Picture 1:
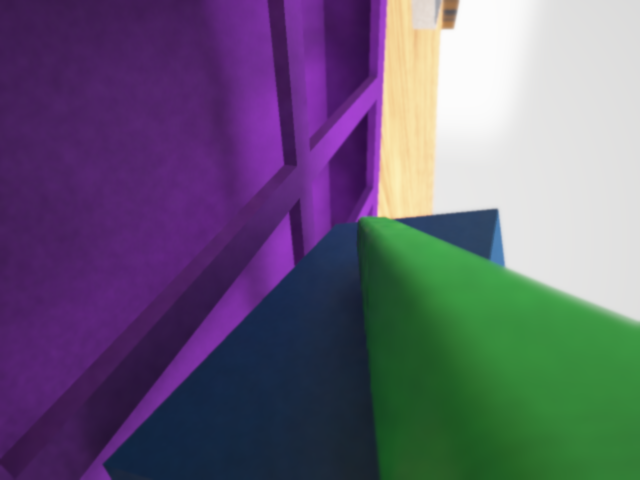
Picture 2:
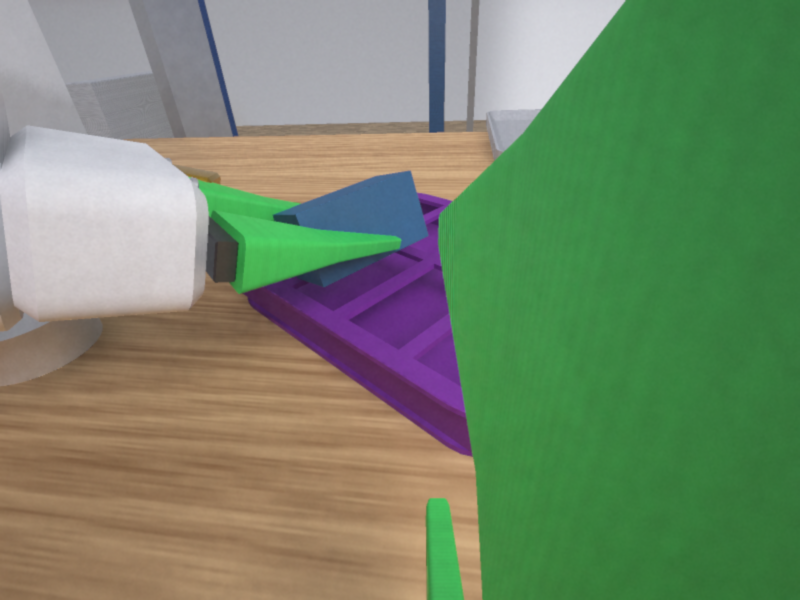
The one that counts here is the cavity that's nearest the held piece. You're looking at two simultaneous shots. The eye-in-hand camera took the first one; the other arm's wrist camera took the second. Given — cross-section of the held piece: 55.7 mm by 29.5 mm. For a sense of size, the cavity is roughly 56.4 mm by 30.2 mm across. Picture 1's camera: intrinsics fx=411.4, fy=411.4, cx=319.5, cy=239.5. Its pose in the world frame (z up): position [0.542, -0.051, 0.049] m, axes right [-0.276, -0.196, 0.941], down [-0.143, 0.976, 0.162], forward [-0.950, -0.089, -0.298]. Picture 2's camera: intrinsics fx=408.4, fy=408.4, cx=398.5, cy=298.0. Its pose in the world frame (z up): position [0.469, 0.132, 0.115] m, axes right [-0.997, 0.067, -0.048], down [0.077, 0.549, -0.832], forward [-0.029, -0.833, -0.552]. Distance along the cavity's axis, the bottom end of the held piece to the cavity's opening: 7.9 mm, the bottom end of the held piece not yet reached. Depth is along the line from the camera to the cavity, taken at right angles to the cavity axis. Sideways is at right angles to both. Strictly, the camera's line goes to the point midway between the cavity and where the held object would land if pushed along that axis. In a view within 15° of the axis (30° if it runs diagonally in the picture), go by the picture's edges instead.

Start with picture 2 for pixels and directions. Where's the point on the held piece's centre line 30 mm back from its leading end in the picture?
(341, 192)
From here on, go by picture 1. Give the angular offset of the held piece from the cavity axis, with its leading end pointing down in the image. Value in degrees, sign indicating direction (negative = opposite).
7.7
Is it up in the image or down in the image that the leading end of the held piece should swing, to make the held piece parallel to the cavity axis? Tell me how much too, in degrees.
Up, 7.7°
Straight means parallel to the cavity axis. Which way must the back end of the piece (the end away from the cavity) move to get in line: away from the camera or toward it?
Away from the camera
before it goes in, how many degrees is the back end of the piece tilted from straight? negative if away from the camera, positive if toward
+15.6°
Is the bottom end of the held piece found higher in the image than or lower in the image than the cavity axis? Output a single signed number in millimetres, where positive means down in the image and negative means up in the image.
0
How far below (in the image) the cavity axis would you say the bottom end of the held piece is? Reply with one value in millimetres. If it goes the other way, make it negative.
0
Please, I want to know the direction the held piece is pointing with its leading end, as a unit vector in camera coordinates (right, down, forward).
[-0.87, 0.07, 0.48]
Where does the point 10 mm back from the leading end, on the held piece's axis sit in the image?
(348, 385)
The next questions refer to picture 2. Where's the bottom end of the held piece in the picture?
(363, 257)
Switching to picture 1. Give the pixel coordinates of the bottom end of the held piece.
(290, 379)
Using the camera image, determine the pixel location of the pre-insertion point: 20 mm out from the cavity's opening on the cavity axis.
(362, 402)
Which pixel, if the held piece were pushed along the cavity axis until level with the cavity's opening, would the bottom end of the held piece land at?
(245, 366)
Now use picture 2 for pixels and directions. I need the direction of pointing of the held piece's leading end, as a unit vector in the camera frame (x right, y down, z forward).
[0.28, 0.89, 0.37]
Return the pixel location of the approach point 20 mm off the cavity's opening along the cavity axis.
(355, 233)
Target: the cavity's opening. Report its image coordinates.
(360, 272)
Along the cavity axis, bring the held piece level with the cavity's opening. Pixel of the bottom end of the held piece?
(364, 272)
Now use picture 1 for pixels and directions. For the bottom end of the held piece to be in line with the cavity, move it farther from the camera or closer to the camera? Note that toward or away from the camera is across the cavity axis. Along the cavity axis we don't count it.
Closer
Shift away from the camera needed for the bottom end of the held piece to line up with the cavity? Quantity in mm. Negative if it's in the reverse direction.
-2
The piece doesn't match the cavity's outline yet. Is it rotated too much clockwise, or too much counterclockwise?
It's rotated too much clockwise.
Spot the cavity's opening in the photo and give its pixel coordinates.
(239, 366)
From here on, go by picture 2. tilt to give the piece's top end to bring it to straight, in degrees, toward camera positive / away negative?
+12.5°
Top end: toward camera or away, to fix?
toward
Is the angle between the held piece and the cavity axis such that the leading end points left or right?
Right
